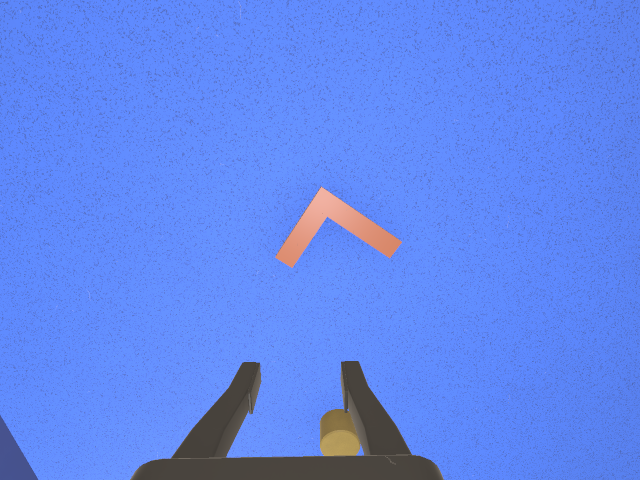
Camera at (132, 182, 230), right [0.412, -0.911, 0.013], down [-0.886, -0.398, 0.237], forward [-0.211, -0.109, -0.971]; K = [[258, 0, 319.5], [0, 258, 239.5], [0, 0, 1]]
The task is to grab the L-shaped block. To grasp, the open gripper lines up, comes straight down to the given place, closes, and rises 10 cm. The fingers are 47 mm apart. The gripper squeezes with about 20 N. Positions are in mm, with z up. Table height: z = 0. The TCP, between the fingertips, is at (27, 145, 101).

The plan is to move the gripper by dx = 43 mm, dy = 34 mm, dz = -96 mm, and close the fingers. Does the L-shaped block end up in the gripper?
Yes
